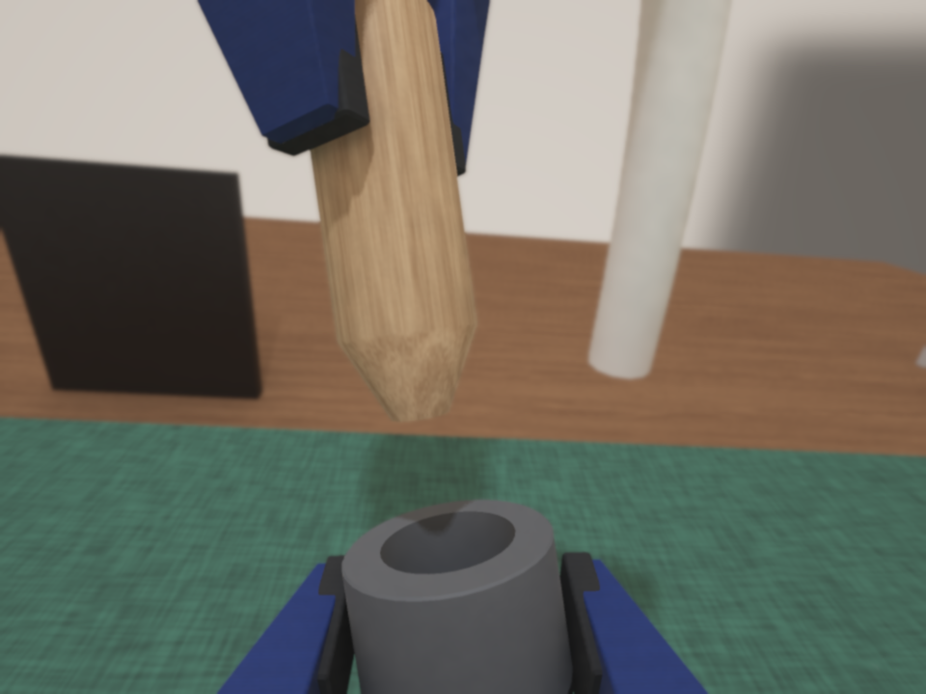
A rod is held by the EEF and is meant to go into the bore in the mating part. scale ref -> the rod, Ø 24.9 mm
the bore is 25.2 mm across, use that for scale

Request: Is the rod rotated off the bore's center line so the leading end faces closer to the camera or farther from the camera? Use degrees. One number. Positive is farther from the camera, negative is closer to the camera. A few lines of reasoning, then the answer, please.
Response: Leading end at (420, 415)
50 mm back along its center line: (380, 137)
If it were straight, that would be at (378, 136)
The difference has a component of 1.3 px farther from the camera
At about 2.42 px/mm, that's 1.3 / 2.42 = 0.5 mm
Its rear end leans asin(0.5 / 50) = 1° that way, so its leading end points closer to the camera
=> -1
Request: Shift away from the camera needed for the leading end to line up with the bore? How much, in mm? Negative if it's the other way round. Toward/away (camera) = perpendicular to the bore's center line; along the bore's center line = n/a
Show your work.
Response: Leading end at (420, 415), bore at (448, 538)
Gap along the axis ≈ 23.9 mm
Pushed straight in, it lands at (439, 545)
Its miss has a component of 5.2 px closer to the camera
Scale that way ≈ 2.33 px/mm
Offset = 5.2 / 2.33 = 2.2 mm
=> 2.2
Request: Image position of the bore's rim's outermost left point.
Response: (380, 551)
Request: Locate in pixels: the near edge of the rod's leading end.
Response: (420, 420)
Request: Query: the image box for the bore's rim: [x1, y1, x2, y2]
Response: [380, 511, 515, 574]
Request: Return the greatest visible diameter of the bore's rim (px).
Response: 137
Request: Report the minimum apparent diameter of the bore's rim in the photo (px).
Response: 58
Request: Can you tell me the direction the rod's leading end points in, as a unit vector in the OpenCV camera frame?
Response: [0.14, 0.99, 0.02]
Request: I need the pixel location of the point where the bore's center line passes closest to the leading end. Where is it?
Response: (429, 412)
